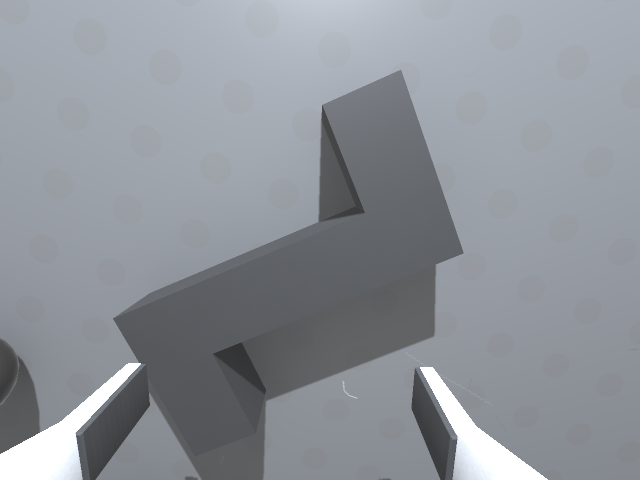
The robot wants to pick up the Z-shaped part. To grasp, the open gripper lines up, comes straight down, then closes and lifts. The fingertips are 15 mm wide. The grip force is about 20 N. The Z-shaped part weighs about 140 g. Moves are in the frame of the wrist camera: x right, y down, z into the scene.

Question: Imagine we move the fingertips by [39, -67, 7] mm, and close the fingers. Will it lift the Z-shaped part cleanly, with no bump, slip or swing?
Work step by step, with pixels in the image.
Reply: Open fingertips: [277, 176] and [522, 181]
Their height above the table: 30 mm
Way in: clear.
Between the pads: nothing. They close 3 mm short of it.
Answer: No

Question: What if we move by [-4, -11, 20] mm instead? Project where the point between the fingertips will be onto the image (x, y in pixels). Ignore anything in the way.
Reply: [276, 331]

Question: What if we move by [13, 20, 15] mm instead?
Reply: [323, 421]

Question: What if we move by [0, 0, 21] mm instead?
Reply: [288, 360]
